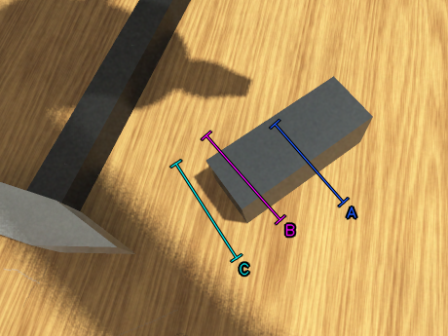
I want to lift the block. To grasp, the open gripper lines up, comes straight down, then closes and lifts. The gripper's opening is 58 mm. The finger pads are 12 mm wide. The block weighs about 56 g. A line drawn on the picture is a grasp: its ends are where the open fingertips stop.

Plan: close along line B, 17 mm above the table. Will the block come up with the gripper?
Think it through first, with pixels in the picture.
Open fingertips: (206, 135) and (280, 219)
Way in: clear.
The fingers overlap it by 11 mm from their tips.
Width at the pads: 30 mm
Once gripped, the pads press on it about 5° from head-on.
Weight: about 56 g
Center of mass: (290, 150), 28 mm horizontally from the middle of where it's gripped
The pads can hold that.
Answer: Yes.
